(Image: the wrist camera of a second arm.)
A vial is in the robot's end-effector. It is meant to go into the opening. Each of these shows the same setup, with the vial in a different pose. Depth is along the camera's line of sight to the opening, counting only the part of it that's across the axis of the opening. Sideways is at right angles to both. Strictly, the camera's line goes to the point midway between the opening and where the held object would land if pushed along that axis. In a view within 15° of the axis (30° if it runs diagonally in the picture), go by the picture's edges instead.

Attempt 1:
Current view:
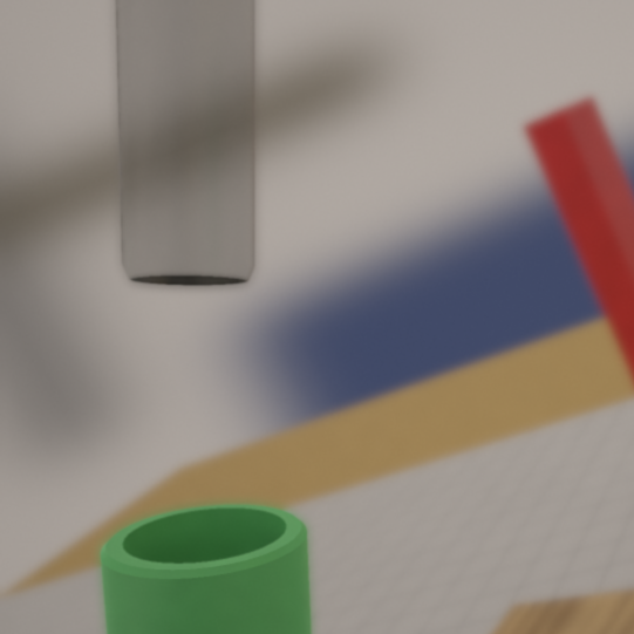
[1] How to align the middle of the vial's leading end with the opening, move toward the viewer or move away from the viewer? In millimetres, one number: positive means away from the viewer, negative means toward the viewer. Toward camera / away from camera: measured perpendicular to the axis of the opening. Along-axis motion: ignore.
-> -3
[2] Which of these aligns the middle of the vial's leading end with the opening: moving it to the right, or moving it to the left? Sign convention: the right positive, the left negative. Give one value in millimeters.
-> 0

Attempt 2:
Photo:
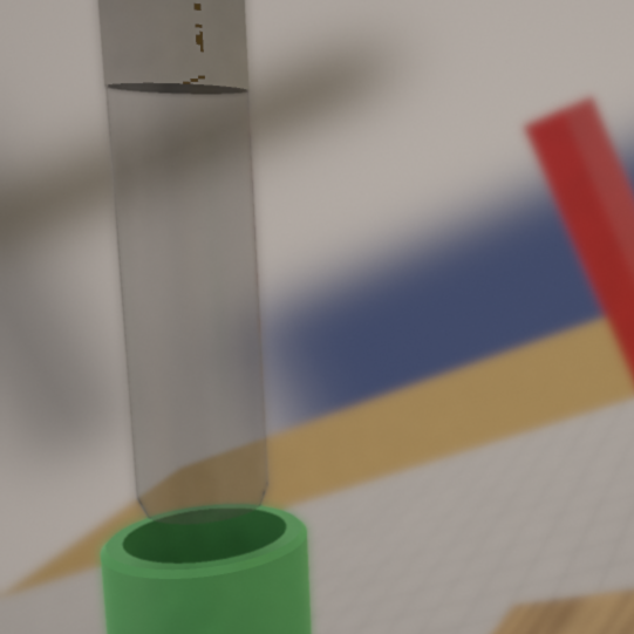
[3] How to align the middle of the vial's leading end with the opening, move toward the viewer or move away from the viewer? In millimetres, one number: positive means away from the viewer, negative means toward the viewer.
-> 0
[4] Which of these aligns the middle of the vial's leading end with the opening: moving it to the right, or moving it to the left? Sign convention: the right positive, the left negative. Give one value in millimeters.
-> 0

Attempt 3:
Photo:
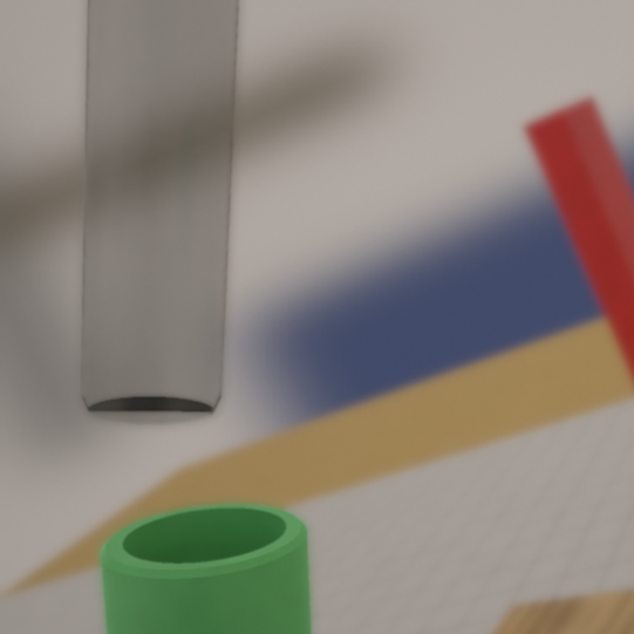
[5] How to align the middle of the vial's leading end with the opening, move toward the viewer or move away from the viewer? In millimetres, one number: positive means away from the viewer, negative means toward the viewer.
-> 1
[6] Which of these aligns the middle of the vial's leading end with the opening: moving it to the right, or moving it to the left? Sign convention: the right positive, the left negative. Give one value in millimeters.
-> 3

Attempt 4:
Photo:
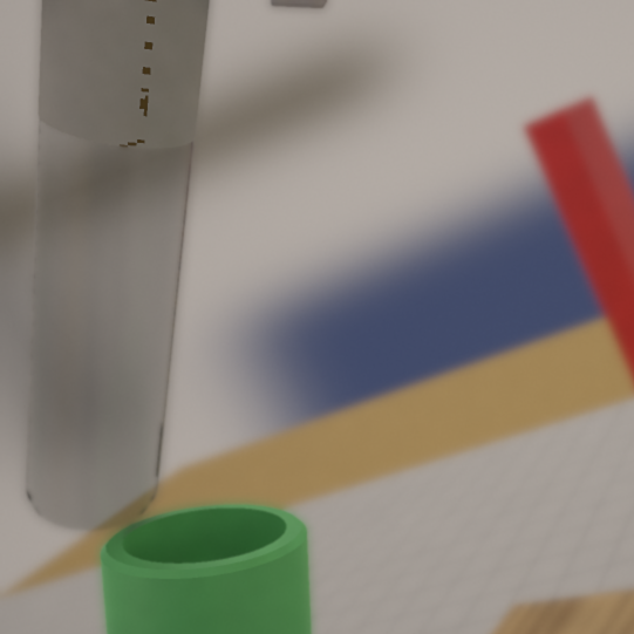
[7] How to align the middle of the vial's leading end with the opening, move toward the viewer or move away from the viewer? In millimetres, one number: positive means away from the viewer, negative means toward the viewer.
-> -6
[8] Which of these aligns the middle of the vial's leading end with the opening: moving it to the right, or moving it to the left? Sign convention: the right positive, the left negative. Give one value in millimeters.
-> 7
